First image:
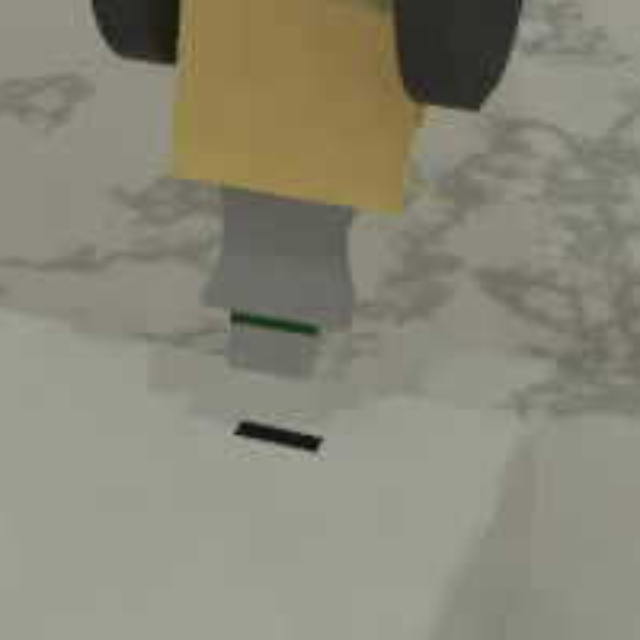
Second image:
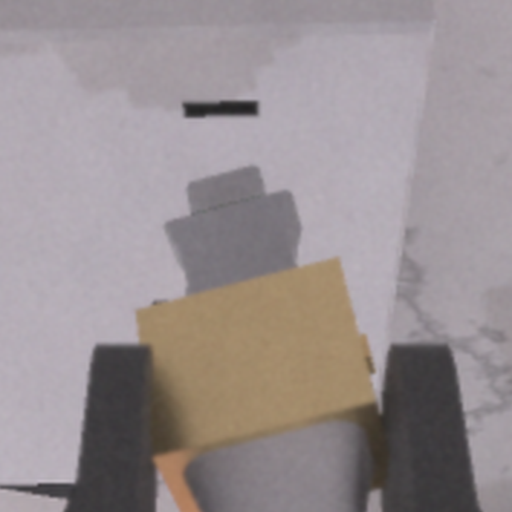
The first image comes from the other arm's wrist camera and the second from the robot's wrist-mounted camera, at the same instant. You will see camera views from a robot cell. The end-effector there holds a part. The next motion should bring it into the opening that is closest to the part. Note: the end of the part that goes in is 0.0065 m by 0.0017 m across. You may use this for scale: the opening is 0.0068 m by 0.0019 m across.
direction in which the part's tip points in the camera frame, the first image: [-0.15, 0.74, 0.66]
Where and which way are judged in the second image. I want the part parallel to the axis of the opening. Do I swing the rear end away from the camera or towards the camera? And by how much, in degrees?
5° away
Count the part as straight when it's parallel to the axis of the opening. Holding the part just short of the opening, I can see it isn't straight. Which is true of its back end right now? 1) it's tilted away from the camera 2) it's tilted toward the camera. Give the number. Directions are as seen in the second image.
2
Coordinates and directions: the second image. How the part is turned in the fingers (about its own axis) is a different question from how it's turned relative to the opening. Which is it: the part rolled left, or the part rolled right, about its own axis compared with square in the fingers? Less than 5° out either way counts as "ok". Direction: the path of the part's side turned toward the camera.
left
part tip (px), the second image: (224,179)
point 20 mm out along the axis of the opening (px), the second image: (227,284)
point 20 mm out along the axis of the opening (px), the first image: (271,211)
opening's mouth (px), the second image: (221,109)
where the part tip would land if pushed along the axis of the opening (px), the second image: (221,119)
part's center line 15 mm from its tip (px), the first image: (290,190)
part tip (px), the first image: (270,369)
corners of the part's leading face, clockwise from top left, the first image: (233,357), (309,370), (307,381), (230,368)
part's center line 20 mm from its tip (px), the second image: (256,351)
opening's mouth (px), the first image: (278,436)
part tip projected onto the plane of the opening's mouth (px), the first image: (272,446)
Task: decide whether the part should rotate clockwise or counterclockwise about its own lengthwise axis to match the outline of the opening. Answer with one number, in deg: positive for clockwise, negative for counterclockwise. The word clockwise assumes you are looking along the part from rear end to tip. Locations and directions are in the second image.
+13
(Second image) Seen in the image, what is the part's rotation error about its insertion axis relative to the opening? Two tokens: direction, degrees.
anticlockwise 13
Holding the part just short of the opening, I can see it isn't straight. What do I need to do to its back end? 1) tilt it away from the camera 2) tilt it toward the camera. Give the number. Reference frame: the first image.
2
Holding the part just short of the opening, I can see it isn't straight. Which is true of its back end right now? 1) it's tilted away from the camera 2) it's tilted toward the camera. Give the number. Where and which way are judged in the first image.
1
